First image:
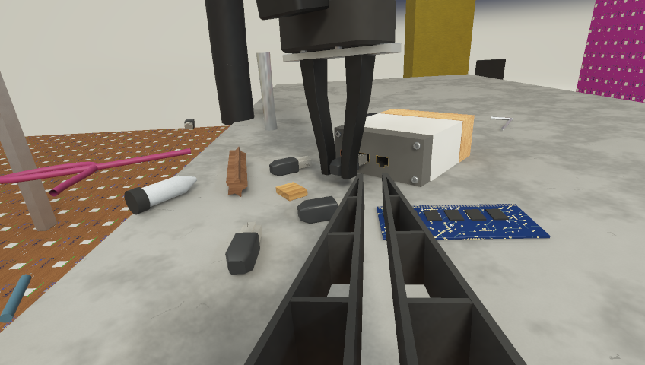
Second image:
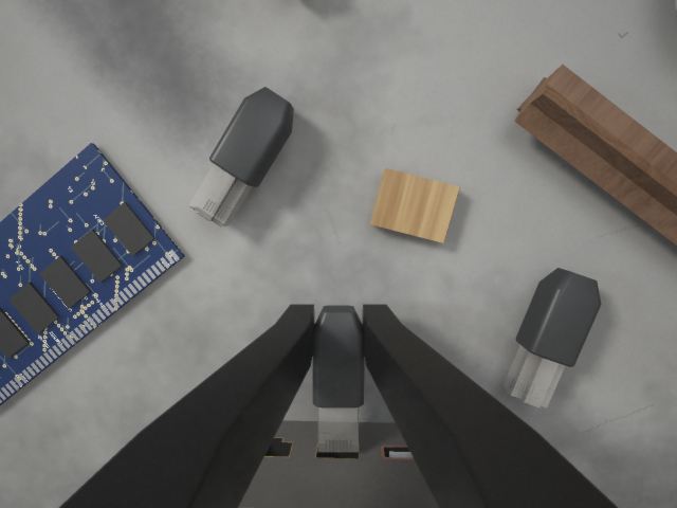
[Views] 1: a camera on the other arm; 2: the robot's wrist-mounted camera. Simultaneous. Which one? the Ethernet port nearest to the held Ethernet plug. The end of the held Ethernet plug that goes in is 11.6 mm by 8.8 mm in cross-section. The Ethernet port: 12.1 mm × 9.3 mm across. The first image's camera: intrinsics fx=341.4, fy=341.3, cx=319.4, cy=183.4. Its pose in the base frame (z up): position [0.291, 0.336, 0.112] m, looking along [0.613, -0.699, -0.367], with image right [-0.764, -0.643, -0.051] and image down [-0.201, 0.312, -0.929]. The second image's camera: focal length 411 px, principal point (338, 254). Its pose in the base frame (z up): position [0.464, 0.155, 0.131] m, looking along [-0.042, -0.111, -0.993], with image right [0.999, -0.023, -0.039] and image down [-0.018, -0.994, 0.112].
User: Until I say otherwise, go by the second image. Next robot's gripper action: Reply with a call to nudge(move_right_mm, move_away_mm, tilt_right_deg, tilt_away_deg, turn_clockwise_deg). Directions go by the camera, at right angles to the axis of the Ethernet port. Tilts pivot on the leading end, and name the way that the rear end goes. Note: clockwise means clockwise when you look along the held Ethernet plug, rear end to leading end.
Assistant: nudge(-0.1, -0.2, 0, 0, 2)
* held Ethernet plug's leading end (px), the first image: (362, 157)
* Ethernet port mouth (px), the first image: (363, 157)
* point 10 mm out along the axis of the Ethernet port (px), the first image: (356, 159)
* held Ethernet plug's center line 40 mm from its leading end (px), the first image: (334, 169)
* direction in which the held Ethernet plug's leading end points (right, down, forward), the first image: [0.66, -0.31, 0.68]
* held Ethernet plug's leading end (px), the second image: (338, 446)
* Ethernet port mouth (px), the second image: (337, 450)
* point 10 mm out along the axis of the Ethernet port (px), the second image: (337, 418)
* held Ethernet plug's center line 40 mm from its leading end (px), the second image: (338, 313)
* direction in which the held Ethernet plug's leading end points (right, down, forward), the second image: [0.00, 0.99, 0.11]
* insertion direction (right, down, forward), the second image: [0.00, 0.99, 0.11]
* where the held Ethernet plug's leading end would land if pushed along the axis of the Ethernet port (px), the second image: (338, 450)
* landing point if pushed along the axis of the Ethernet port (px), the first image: (363, 157)
